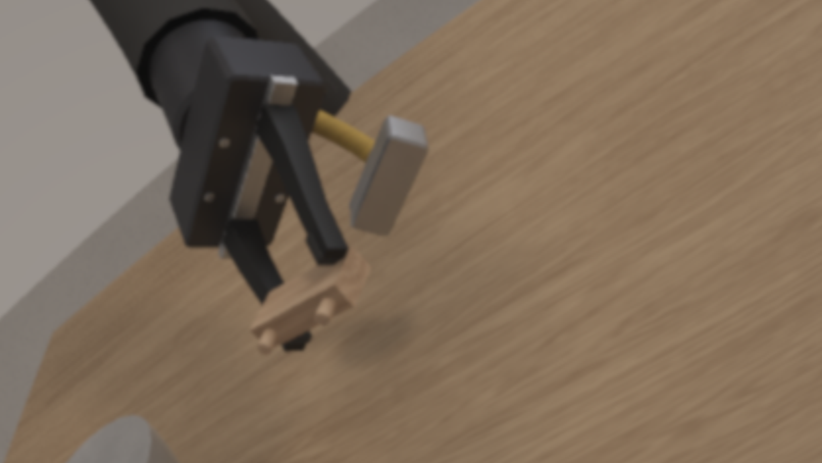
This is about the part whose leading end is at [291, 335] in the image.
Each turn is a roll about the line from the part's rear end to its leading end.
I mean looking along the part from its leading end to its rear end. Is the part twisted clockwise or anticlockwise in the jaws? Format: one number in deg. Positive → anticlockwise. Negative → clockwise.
-30
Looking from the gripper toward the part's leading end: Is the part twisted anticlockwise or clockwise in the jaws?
Anticlockwise
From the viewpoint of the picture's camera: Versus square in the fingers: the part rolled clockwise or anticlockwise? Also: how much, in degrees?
Clockwise, 30°
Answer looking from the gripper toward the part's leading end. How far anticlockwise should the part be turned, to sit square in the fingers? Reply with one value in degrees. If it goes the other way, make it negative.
-30
